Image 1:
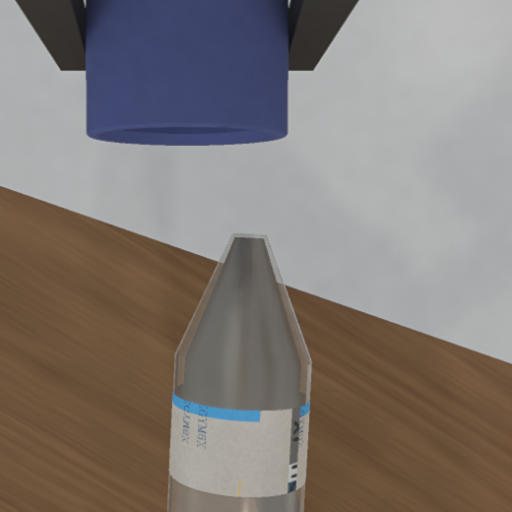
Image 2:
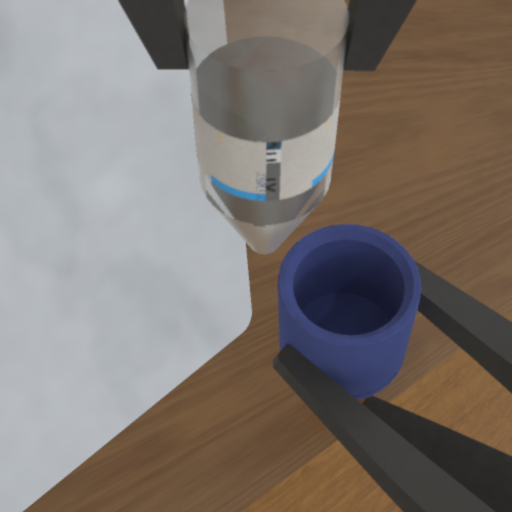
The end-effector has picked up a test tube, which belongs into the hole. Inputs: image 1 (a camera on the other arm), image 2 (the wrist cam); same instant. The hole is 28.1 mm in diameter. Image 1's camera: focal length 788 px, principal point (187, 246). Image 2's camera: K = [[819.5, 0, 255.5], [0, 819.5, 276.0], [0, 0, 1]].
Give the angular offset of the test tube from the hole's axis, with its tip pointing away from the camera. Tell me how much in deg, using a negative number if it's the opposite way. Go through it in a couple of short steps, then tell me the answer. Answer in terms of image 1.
If it were straight, the test tube would be seen about 91° from end-on
It's seen about 91° from end-on
Its tail end leans 91 - 91 = 0°
Final answer: 0

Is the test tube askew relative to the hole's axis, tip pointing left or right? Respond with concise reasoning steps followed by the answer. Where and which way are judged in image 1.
Tip at (249, 234)
50 mm back along its center line: (236, 480)
If it were straight, that would be at (248, 480)
The difference has a component of 12.1 px left
At about 4.94 px/mm, that's 12.1 / 4.94 = 2.4 mm
Its tail end leans asin(2.4 / 50) = 3° that way, so its tip points right
Final answer: right

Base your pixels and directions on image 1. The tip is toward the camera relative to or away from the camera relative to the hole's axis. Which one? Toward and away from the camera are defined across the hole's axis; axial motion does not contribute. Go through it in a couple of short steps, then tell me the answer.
Image 1: tip at (249, 234), hole at (187, 137)
Image 2: tip at (264, 242), hole at (349, 281)
Let g be the gap along the axis, d the offset away from image 1's camera, and s the offset to the right in image 1
s ≈ 11.8 mm
In image 1 it looks 19.3 mm out along the axis: 1.0 g + 0.1 d = 19.3
In image 2 it looks -20.6 mm across the axis (right is positive): -0.89 d - 0.46 s = -20.6
Solving: g = 17.6 mm, d = 17.0 mm
Final answer: away

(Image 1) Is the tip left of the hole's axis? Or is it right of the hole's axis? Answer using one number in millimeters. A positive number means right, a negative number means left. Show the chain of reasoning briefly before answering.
Tip at (249, 234), hole at (187, 137)
Gap along the axis ≈ 17.7 mm
Pushed straight in, it lands at (249, 145)
Its miss has a component of 62.5 px right
Scale that way ≈ 5.29 px/mm
Offset = 62.5 / 5.29 = 11.8 mm
Final answer: 11.8
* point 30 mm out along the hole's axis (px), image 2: (357, 210)
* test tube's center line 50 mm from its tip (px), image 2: (265, 80)
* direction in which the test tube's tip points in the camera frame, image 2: [0.00, 0.55, 0.83]
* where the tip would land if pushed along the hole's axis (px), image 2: (266, 281)
